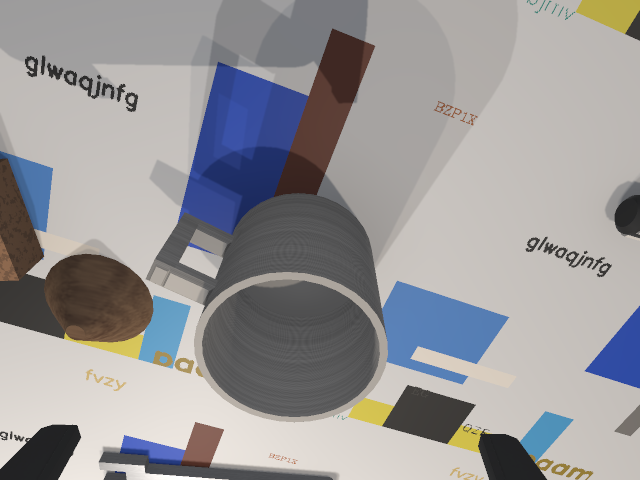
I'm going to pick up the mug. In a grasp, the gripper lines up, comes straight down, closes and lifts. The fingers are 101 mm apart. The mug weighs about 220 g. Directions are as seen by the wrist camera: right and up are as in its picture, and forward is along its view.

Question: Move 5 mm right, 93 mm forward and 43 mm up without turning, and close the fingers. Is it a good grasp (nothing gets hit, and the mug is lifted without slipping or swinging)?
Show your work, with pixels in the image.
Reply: Open fingertips: [196, 251] and [420, 255]
Their height above the table: 55 mm
Way in: a finger hits the mug at [174, 268].
Answer: No.
